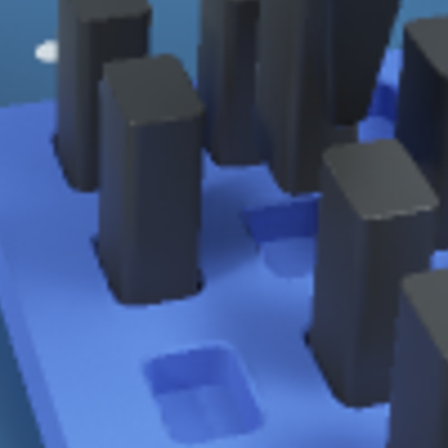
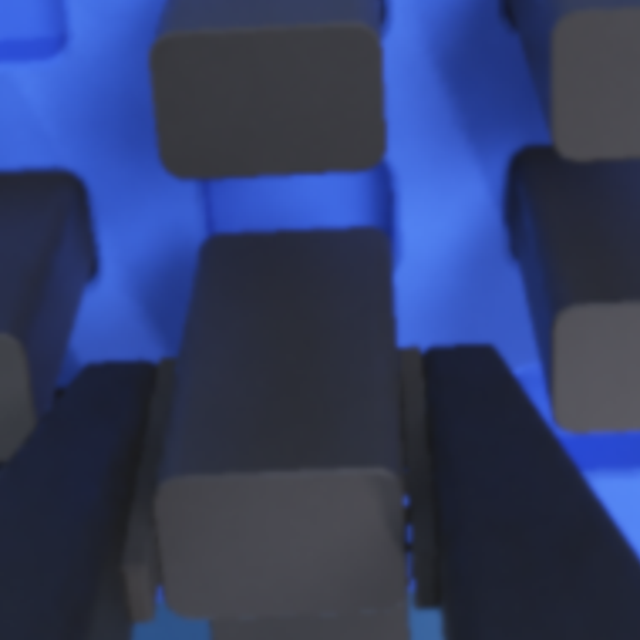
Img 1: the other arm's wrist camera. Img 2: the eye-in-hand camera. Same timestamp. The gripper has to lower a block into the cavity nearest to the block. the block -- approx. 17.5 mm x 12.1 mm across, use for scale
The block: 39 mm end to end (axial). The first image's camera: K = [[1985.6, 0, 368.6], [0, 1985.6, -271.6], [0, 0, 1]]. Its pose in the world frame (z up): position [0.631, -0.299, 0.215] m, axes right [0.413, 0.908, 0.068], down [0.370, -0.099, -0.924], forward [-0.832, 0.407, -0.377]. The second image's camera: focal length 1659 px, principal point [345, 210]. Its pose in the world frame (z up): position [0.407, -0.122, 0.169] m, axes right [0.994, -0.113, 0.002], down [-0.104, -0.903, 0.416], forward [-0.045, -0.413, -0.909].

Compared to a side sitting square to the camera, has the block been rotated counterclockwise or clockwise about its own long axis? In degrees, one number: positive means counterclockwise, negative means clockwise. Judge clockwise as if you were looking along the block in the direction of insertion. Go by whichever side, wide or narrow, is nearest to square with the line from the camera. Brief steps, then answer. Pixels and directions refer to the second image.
Across its tip, its midline runs from [201, 292] to [394, 283]
Square to the camera, that would run from [201, 282] to [394, 294]
So it's rolled about 7° counterclockwise
Final answer: 7

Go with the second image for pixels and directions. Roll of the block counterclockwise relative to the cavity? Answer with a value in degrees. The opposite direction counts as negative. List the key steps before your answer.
Across its tip, its midline runs from [201, 292] to [394, 283]
Matched to the cavity, that would run from [201, 292] to [394, 283]
So it's rolled about 0°
Final answer: 0

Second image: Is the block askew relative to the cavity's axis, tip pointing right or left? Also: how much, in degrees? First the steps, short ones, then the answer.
Tip at [298, 288]
30 mm back along its center line: [286, 474]
If it were straight, that would be at [288, 474]
The difference has a component of 1.9 px left
At about 13.53 px/mm, that's 1.9 / 13.53 = 0.1 mm
Its tail end leans asin(0.1 / 30) = 0° that way
Final answer: 0 deg

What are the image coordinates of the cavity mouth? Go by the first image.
[297, 235]

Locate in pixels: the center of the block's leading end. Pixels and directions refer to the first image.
[302, 160]

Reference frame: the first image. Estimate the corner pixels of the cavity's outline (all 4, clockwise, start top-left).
[239, 208], [317, 195], [357, 264], [276, 279]

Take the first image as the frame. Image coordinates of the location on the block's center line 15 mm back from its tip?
[308, 77]

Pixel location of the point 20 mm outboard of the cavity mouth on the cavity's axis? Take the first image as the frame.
[304, 128]

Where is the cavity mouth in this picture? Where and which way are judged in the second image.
[299, 222]

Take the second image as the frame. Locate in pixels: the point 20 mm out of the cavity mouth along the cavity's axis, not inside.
[294, 318]

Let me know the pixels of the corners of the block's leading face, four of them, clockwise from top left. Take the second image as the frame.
[195, 232], [391, 223], [397, 342], [207, 350]

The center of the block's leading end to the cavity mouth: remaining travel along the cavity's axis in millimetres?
14.2 mm

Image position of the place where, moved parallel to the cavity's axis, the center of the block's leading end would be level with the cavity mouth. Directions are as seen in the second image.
[301, 222]

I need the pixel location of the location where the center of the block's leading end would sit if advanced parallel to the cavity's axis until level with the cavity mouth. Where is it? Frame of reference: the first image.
[297, 236]

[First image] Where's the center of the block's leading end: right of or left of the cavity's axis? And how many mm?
0.1 mm right

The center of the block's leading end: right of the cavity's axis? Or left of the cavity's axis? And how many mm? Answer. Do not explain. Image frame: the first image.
0.1 mm right
